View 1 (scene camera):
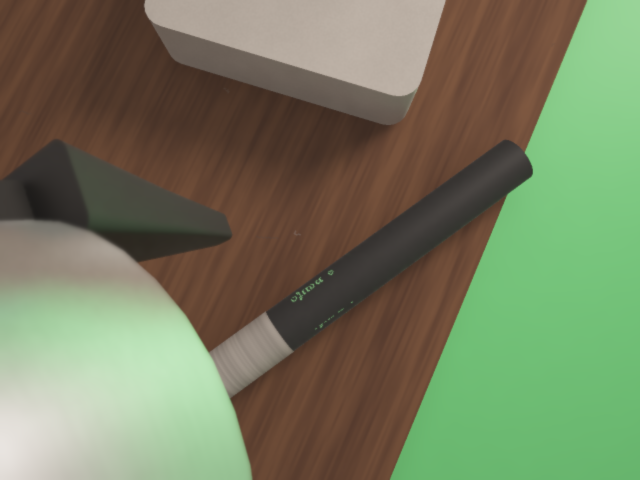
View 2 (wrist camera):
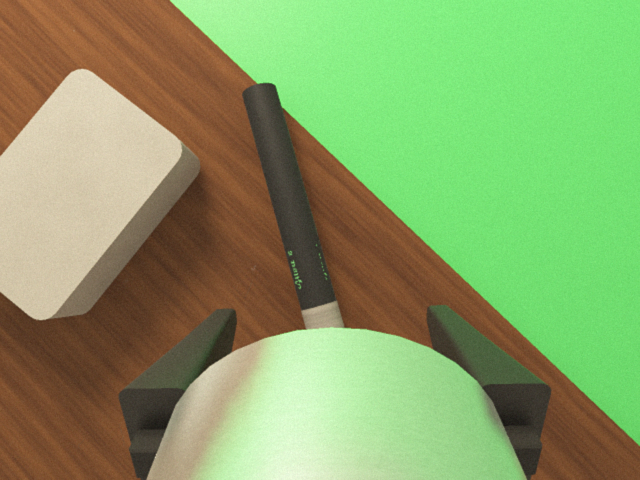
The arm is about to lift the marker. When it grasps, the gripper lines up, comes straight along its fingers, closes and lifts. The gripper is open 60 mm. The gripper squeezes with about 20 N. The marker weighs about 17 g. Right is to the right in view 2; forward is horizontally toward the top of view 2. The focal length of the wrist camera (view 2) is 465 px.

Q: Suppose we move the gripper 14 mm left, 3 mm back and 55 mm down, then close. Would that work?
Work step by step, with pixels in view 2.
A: Open fingertips: (230, 313) and (368, 311)
Their height above the table: 8 mm
Way in: clear.
The fingers overlap it by 11 mm from their tips.
Width at the pads: 16 mm
Once gripped, the pads press on it about 5° from head-on.
Weight: about 17 g
Center of mass: (300, 239)
The pads can hold that.
Answer: Yes.

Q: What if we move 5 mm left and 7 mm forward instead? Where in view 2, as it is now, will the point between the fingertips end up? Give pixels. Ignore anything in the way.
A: (314, 293)

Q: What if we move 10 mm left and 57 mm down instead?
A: (307, 305)

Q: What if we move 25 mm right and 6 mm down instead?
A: (407, 313)

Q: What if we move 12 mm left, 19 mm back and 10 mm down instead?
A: (294, 368)
